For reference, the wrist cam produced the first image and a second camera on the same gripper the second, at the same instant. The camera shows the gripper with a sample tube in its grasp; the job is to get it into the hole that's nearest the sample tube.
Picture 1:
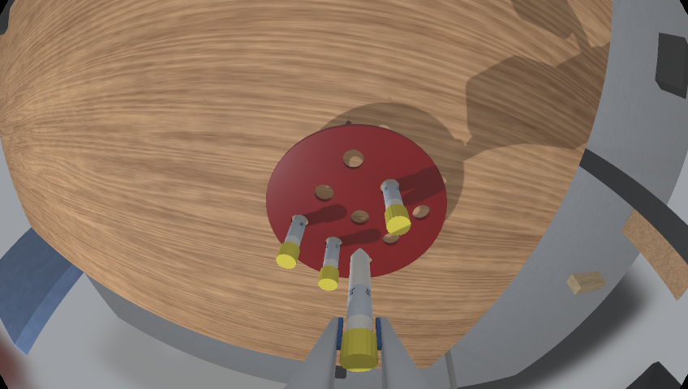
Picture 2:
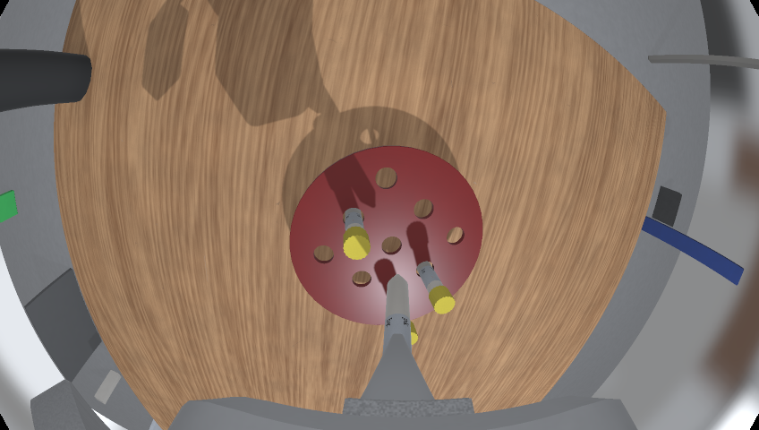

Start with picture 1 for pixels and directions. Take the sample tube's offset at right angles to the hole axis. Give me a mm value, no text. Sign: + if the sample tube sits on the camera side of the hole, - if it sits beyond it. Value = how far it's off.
4.2

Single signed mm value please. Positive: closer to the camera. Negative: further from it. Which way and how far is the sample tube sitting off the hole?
4.2

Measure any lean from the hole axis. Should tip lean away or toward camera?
toward
